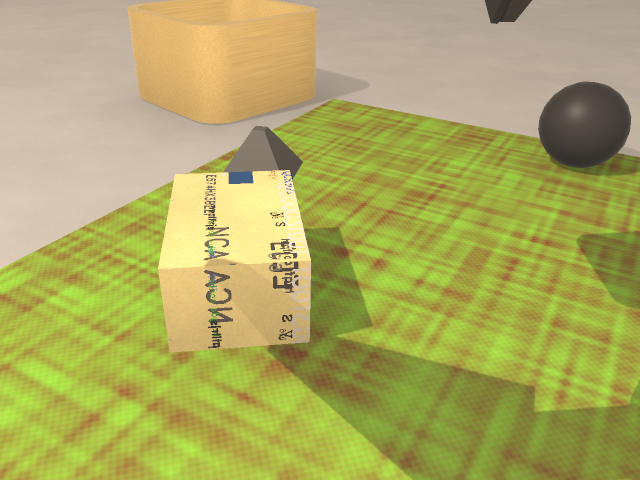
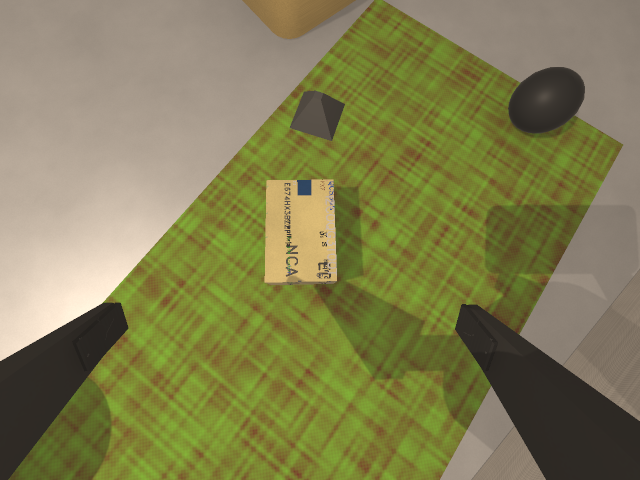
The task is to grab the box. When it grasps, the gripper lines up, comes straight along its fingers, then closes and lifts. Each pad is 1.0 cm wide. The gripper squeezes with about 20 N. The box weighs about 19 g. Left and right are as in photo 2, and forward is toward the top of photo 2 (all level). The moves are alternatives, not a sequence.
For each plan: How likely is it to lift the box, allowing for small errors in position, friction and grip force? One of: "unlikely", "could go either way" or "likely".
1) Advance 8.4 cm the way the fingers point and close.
likely
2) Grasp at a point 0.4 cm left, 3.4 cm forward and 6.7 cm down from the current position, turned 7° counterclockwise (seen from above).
could go either way
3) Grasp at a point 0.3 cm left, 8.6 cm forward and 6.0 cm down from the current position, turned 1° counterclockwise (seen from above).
unlikely
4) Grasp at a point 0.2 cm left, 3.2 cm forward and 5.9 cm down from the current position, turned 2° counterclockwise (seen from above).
unlikely
